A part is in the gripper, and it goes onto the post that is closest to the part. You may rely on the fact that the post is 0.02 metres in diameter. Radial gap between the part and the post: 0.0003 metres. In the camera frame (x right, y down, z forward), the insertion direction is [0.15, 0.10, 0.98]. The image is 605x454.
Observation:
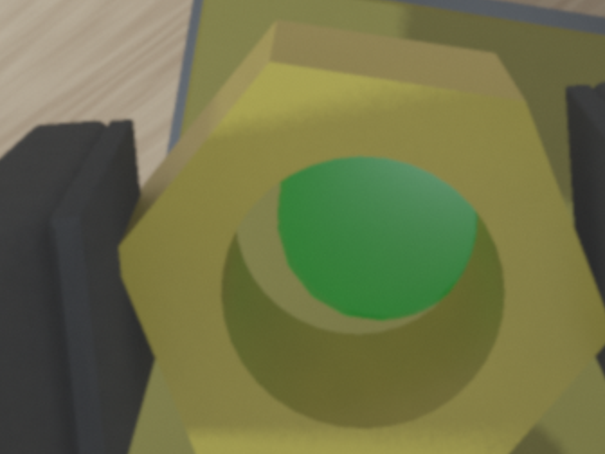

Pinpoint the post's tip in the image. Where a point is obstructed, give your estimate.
(377, 216)

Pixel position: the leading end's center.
(356, 218)

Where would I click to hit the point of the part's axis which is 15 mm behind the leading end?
(361, 283)

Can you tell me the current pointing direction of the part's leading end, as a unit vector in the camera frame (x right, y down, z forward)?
[0.04, -0.12, 0.99]

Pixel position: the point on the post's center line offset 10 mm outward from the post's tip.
(369, 229)

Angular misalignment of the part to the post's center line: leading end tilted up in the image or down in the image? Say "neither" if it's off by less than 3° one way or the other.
up

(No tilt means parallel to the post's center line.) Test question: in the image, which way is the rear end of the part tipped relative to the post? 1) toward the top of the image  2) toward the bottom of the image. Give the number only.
2

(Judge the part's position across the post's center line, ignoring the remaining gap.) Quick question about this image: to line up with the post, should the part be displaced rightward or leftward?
It should be displaced rightward.

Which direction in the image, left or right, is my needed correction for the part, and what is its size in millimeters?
Right, 1 mm

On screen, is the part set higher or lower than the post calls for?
higher

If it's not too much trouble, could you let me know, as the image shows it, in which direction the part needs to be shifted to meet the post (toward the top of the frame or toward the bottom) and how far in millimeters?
Toward the bottom of the frame, 1 mm
